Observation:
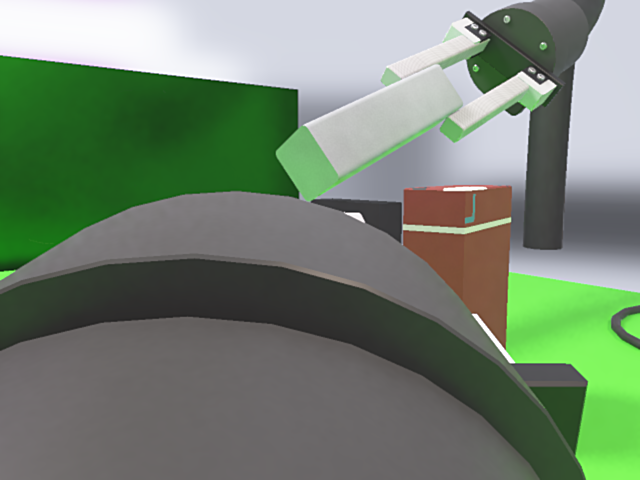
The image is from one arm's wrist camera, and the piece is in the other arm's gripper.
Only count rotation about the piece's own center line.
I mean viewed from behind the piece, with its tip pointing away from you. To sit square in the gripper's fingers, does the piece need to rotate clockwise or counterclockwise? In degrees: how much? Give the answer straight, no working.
clockwise, 20°
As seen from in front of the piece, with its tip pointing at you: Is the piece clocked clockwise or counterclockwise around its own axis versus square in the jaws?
clockwise
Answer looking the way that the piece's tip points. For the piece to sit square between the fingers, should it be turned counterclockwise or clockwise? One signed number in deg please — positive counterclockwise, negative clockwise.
-20
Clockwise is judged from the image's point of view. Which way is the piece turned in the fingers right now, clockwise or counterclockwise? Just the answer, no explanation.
clockwise
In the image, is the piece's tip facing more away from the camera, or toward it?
toward
